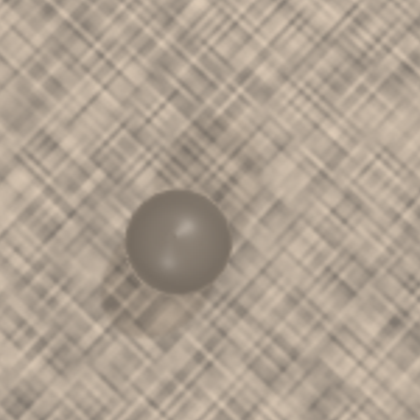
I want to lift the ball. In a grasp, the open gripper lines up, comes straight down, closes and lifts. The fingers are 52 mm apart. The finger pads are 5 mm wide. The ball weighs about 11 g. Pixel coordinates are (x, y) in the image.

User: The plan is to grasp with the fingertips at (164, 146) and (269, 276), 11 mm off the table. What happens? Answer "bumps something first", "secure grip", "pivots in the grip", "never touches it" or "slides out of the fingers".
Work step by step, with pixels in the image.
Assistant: Way in: clear.
The fingers overlap it by 16 mm from their tips.
They meet a corner or a slope.
That's too steep for friction to hold.
Answer: slides out of the fingers
